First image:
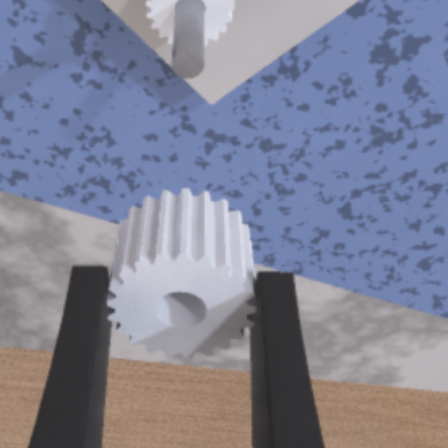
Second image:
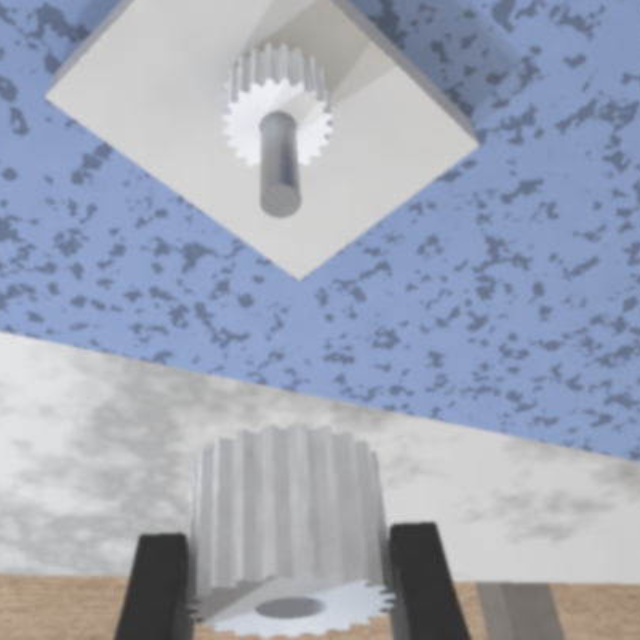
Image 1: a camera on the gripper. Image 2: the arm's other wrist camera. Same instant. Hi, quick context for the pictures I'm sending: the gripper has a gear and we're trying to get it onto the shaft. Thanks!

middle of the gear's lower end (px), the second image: (285, 466)
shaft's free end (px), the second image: (280, 201)
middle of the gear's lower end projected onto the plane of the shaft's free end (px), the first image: (190, 65)
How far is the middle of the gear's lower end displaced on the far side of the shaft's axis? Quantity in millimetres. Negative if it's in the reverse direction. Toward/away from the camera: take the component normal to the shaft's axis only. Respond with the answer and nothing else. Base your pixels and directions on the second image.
0.0
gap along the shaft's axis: 69.4 mm
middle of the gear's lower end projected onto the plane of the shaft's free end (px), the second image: (277, 201)
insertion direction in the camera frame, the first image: [0.05, -0.76, 0.65]
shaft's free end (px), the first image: (187, 64)
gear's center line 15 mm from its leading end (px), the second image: (289, 567)
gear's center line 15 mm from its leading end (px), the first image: (181, 290)
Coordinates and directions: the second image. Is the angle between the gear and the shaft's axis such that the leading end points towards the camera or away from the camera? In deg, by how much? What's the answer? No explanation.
10° towards
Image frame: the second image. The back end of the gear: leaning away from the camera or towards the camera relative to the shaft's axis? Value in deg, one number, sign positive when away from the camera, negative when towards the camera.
10
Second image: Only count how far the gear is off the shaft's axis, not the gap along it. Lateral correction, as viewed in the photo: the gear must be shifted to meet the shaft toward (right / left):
Right
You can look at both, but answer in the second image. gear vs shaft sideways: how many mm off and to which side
0.7 mm, left
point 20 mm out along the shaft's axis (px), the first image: (186, 106)
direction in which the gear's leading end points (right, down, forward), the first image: [0.05, -0.63, 0.77]
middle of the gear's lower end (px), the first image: (183, 243)
